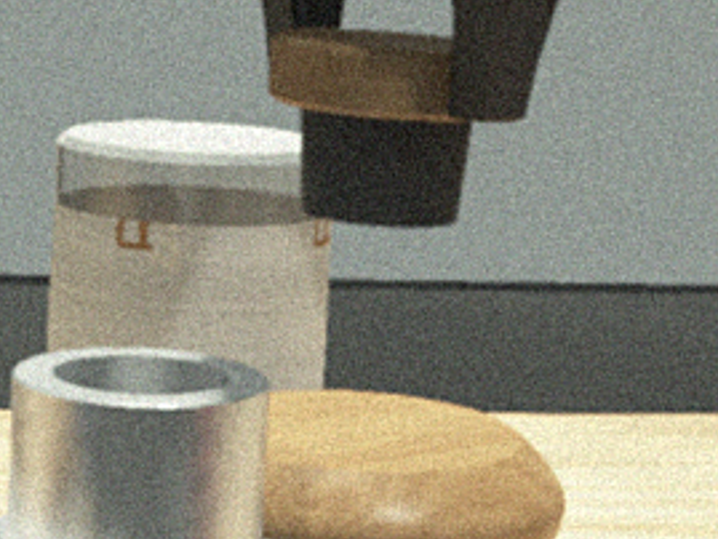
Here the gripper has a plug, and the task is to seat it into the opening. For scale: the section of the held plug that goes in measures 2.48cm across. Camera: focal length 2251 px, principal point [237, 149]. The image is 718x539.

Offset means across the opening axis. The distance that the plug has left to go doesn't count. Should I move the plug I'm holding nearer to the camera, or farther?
I should move it nearer.

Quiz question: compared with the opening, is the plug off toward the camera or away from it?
Away from it

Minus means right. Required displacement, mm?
33 mm
